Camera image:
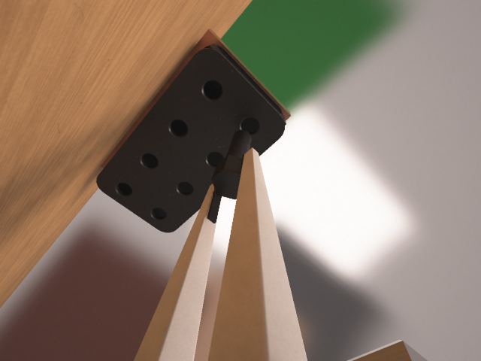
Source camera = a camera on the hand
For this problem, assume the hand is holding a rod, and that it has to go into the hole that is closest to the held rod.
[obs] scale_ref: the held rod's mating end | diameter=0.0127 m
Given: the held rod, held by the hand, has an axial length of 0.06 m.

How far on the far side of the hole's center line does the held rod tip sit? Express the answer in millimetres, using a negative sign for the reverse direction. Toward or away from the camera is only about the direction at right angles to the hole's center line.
4
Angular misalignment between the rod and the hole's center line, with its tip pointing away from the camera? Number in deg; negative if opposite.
-0.9
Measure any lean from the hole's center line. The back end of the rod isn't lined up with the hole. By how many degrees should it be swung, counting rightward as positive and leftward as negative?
+2.8°
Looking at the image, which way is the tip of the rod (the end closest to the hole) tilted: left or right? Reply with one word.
right
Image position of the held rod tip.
(242, 138)
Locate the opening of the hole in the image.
(249, 126)
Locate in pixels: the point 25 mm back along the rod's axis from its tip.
(237, 154)
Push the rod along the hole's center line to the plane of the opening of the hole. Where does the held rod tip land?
(243, 130)
